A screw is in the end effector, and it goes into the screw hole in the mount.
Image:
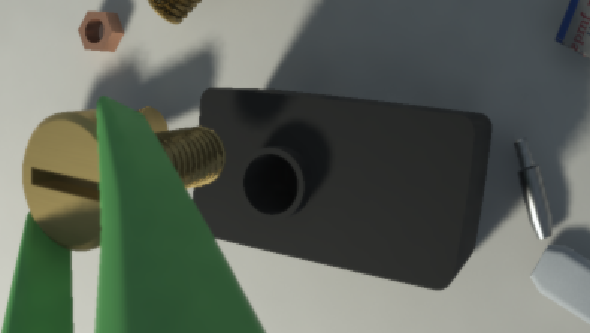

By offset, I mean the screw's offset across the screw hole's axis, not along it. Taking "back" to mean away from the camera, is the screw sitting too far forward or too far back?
too far back

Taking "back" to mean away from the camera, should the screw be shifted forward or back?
forward

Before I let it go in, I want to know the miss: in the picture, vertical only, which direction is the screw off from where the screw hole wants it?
Up

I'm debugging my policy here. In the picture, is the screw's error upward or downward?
Upward

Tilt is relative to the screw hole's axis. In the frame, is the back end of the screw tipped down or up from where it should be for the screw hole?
down

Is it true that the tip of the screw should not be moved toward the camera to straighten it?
Yes

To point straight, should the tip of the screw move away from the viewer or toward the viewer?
away
